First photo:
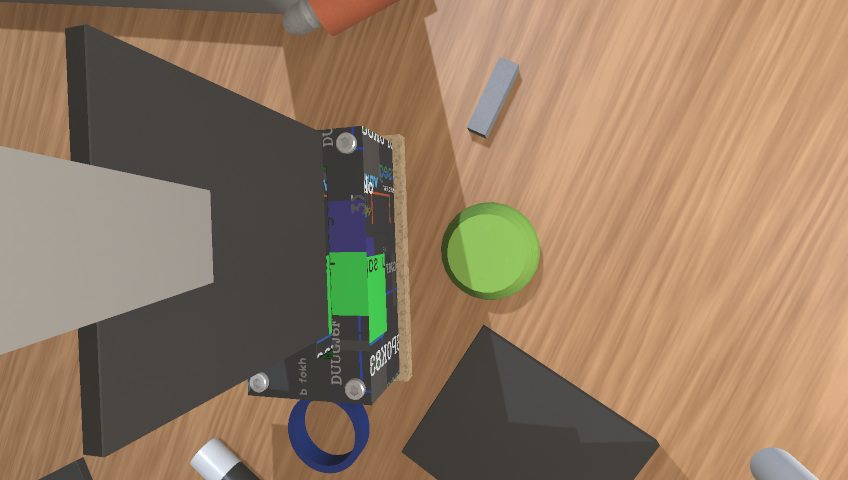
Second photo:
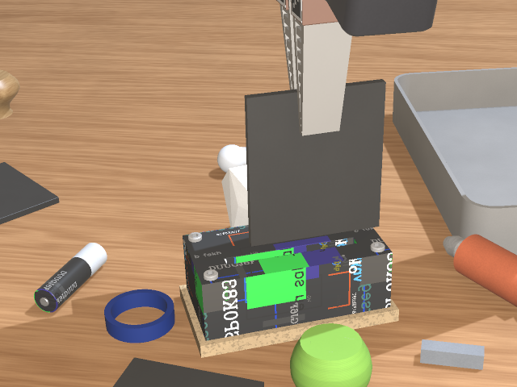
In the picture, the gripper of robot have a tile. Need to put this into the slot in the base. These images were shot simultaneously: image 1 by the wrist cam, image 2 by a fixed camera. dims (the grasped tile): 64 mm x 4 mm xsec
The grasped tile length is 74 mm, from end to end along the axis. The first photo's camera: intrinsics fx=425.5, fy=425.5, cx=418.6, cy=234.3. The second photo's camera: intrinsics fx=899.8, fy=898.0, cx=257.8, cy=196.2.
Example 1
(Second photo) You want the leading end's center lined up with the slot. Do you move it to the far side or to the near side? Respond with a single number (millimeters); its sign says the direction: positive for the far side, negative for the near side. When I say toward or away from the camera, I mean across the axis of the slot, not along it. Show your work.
The second photo: leading end at (314, 234), slot at (291, 250)
The first photo: leading end at (319, 233), slot at (321, 263)
Let g be the gap along the axis, d the offset away from the second photo's camera, and s the offset to the right in the second photo
s ≈ 11.3 mm
In the second photo it looks 7.4 mm out along the axis: 0.86 g + 0.51 d - 0.01 s = 7.4
In the first photo it looks -1.2 mm out along the axis: 0.47 g + 0.79 d - 0.4 s = -1.2
Solving: g = 9.6 mm, d = -1.5 mm
So: 1.5
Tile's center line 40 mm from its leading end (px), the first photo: (236, 236)
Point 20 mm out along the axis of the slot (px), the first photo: (289, 269)
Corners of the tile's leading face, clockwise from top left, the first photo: (310, 133), (321, 132), (329, 334), (317, 334)
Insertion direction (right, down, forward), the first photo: [0.25, -0.03, 0.97]
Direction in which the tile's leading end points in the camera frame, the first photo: [0.24, -0.02, 0.97]
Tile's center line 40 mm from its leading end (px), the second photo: (315, 159)
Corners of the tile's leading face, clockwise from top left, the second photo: (248, 242), (375, 222), (379, 226), (251, 246)
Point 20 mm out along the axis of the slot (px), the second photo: (290, 214)
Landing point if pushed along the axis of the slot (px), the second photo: (314, 252)
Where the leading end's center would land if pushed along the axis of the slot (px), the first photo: (333, 233)
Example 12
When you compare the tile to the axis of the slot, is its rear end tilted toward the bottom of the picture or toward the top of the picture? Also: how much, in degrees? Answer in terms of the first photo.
0 deg
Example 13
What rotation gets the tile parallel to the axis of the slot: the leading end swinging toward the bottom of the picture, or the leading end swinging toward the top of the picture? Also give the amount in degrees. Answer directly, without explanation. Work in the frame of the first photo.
0 deg
